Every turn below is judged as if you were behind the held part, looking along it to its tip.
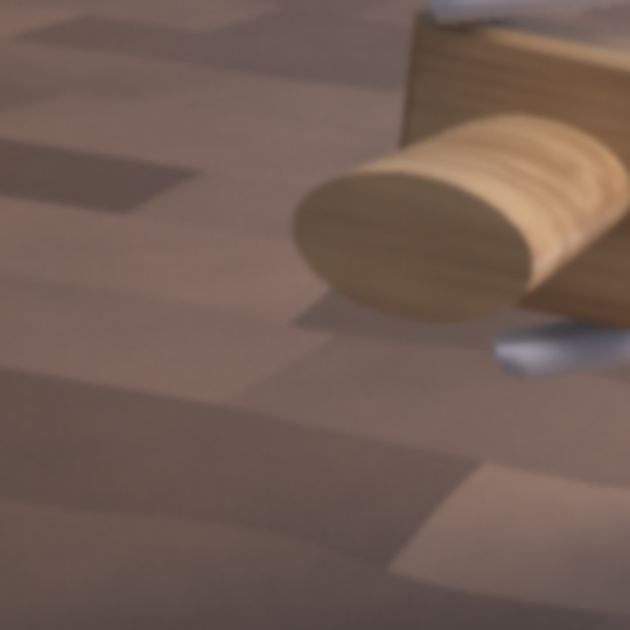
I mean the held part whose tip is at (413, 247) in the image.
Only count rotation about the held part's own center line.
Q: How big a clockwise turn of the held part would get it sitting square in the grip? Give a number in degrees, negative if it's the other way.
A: 16

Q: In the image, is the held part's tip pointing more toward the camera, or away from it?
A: Toward
